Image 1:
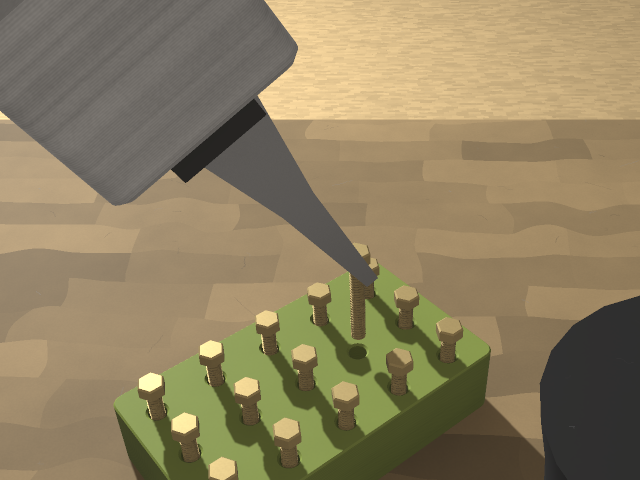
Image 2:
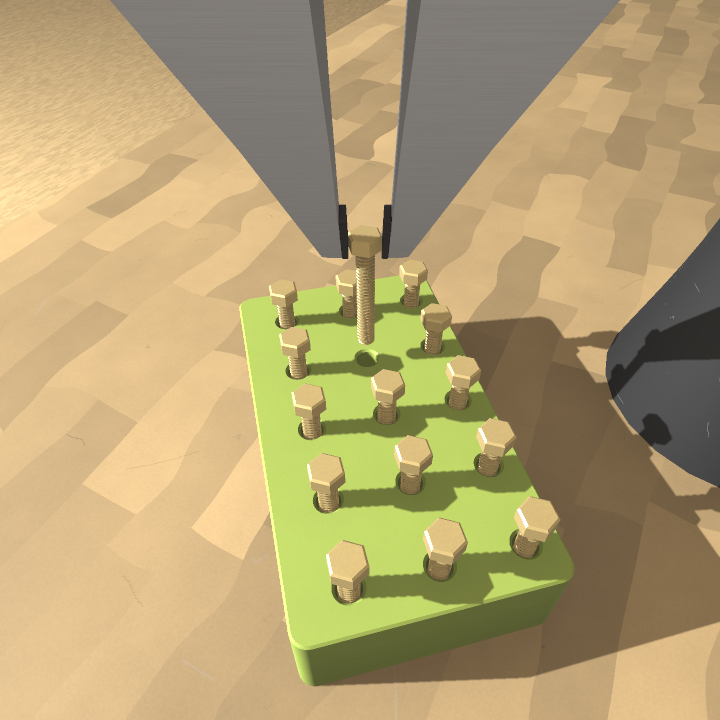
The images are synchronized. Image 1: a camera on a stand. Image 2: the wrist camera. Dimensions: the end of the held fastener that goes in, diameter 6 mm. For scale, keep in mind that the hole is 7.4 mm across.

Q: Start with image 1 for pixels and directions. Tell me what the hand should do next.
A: It's lined up and straight, so slide it straight in.

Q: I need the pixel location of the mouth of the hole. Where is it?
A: (357, 351)

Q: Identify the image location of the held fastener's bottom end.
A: (358, 335)

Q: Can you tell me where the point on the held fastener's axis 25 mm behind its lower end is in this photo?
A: (357, 287)

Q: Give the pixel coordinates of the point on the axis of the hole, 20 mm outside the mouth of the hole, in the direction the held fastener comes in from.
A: (357, 315)

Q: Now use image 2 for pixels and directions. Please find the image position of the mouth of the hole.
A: (366, 357)

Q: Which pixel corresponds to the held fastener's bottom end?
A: (366, 339)

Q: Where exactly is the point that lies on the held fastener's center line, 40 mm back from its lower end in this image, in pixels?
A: (365, 242)

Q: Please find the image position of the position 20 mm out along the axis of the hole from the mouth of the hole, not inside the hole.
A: (367, 315)

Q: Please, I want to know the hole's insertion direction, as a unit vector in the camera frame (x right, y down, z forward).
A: [0.00, 0.70, 0.72]

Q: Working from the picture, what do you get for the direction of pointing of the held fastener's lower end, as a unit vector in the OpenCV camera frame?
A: [0.01, 0.70, 0.72]

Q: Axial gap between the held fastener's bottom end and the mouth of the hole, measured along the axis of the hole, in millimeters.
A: 8.6 mm

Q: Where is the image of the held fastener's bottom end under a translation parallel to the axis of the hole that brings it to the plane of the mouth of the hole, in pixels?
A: (366, 356)

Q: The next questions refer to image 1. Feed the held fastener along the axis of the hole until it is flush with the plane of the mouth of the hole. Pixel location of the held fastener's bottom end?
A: (358, 350)
